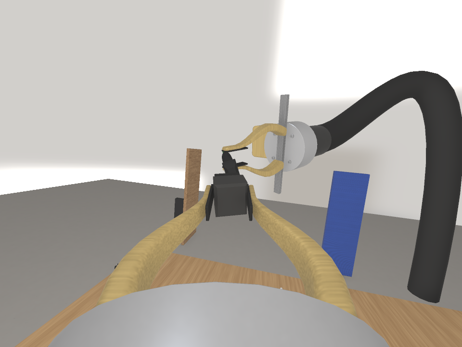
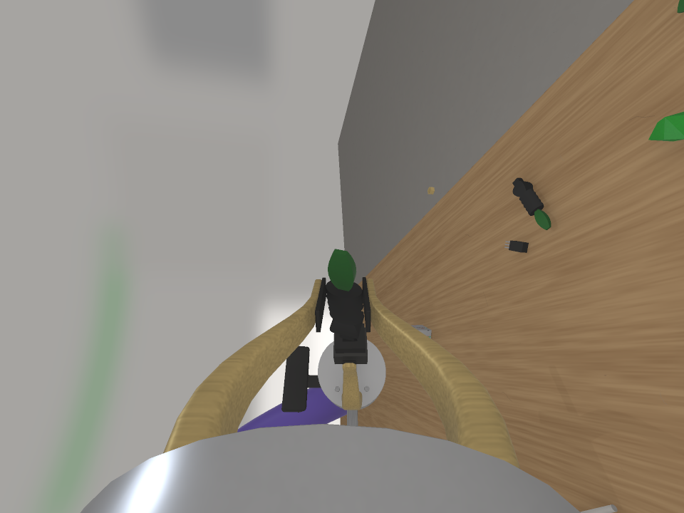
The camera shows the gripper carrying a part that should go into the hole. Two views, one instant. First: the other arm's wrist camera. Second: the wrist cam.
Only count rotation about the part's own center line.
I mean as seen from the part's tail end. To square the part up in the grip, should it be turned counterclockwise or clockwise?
counterclockwise
